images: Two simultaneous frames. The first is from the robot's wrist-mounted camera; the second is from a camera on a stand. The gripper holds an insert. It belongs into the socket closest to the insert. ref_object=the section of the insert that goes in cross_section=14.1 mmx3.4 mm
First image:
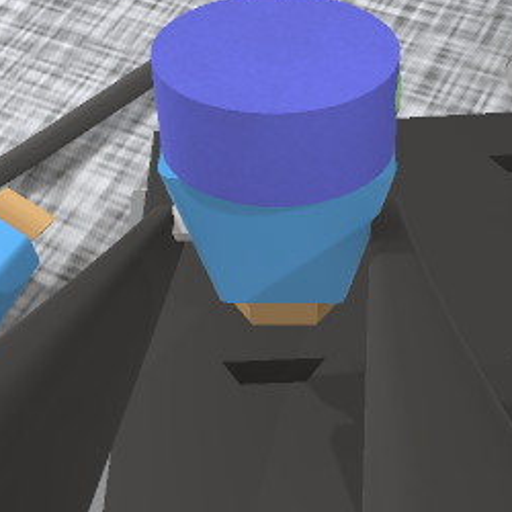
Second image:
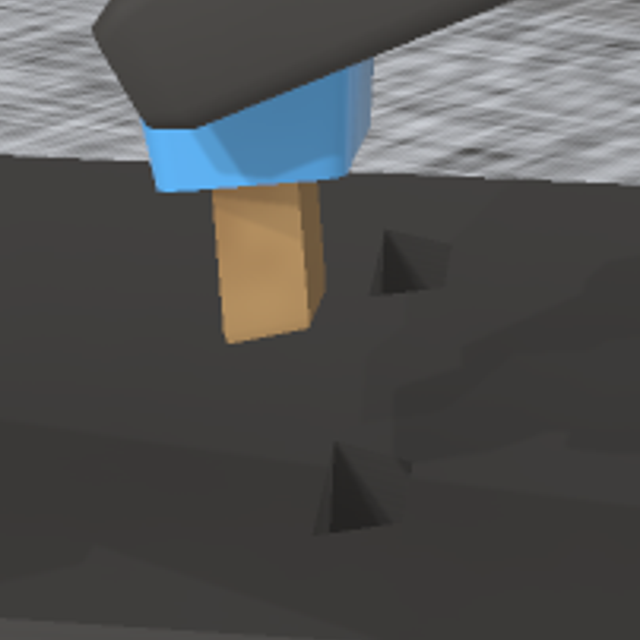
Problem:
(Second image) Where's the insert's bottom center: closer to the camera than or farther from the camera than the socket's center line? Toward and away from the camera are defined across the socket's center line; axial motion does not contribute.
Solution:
Farther

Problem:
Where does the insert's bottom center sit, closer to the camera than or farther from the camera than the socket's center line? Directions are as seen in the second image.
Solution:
Farther

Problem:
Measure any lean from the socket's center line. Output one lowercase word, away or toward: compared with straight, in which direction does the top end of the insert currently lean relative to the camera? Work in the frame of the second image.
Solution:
away

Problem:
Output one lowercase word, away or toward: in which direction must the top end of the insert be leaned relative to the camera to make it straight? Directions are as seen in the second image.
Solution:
toward

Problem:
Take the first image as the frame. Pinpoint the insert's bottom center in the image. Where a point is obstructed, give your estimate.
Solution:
(284, 315)

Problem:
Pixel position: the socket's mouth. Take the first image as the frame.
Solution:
(273, 371)

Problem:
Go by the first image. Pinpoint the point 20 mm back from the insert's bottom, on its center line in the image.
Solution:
(280, 209)

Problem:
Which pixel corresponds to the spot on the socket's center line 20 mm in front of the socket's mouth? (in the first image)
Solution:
(256, 289)

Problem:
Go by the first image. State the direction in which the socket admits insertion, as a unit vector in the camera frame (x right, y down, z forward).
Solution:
[0.08, 0.67, 0.74]

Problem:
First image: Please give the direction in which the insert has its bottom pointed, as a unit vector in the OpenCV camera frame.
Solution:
[0.00, 0.76, 0.65]

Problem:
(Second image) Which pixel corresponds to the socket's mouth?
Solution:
(365, 489)

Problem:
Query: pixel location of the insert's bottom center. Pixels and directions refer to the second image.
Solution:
(279, 313)

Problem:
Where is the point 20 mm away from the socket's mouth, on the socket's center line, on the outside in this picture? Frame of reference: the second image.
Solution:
(389, 49)

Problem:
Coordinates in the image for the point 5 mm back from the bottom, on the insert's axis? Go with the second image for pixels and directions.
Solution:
(270, 203)

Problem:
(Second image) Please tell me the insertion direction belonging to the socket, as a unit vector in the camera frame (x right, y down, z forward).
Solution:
[0.00, 0.94, 0.34]

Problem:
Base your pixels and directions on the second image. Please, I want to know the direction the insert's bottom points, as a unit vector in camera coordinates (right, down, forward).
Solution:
[0.11, 0.96, 0.24]

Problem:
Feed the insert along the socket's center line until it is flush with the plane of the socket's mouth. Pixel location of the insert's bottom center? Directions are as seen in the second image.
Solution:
(272, 469)

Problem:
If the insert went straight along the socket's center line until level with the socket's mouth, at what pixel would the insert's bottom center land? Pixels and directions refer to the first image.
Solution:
(289, 343)

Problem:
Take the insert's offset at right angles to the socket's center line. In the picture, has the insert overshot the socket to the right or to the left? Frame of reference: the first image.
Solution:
It has overshot to the right.

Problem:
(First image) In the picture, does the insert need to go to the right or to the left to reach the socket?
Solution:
It needs to go to the left.

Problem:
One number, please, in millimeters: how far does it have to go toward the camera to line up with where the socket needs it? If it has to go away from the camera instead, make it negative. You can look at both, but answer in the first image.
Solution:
+3.8 mm
